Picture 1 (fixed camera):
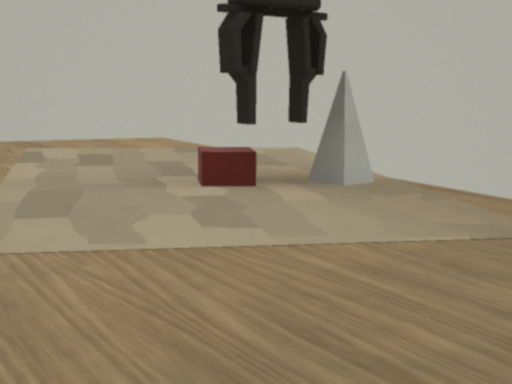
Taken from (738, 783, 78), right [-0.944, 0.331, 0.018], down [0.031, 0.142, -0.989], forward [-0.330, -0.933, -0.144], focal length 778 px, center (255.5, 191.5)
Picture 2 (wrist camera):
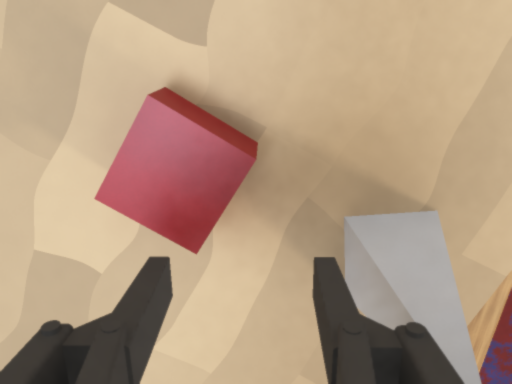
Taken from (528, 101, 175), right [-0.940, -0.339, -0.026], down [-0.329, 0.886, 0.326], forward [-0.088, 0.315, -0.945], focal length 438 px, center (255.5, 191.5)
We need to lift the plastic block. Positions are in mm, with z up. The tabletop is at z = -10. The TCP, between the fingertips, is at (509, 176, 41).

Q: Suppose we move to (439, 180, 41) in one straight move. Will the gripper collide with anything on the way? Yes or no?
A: Yes

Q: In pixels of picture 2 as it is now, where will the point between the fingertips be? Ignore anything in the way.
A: (422, 347)
